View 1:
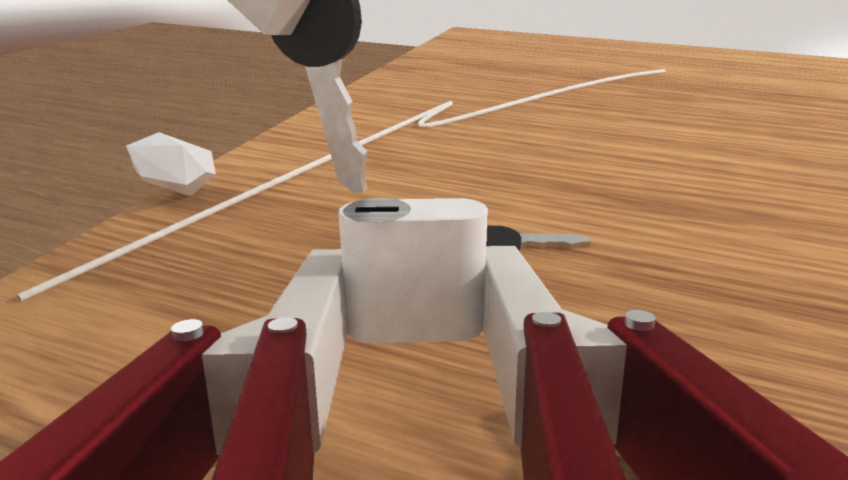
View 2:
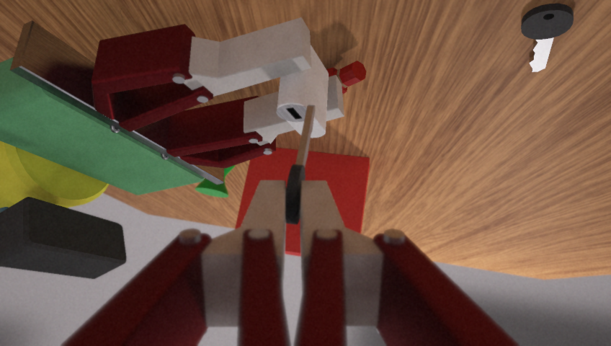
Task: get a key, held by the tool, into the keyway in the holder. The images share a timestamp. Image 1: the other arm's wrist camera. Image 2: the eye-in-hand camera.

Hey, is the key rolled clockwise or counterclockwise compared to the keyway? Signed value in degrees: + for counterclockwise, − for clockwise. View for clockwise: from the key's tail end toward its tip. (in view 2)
-19.2
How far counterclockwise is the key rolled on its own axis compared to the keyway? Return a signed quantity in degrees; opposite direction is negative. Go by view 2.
-19.2
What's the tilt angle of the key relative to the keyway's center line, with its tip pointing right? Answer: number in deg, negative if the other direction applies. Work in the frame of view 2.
5.6
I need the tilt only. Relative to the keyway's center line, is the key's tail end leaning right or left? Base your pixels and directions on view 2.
left
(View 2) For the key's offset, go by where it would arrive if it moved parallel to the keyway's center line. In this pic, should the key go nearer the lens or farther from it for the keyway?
Farther
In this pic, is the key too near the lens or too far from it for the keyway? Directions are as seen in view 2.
Too near
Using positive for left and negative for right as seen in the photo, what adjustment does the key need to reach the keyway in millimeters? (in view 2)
+6.8 mm
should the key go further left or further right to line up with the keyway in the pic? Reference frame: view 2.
further left
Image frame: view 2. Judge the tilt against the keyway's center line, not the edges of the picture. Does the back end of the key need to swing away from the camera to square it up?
Yes
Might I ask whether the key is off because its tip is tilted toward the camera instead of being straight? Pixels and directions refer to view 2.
No
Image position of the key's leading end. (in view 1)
(360, 190)
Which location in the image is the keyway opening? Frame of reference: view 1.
(377, 209)
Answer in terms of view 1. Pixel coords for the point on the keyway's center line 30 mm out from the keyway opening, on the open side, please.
(370, 63)
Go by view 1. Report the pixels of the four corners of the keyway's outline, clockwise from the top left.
(355, 207), (399, 206), (398, 211), (354, 212)
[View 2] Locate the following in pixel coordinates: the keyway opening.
(294, 113)
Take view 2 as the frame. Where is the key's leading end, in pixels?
(312, 107)
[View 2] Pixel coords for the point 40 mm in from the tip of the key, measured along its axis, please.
(294, 199)
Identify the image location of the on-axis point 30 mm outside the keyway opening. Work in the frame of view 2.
(288, 183)
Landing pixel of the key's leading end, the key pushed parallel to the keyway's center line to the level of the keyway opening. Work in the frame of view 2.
(312, 104)
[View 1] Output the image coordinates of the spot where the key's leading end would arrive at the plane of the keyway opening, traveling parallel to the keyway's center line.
(361, 195)
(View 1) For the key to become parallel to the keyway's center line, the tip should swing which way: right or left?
left
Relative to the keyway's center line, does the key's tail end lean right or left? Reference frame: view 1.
left
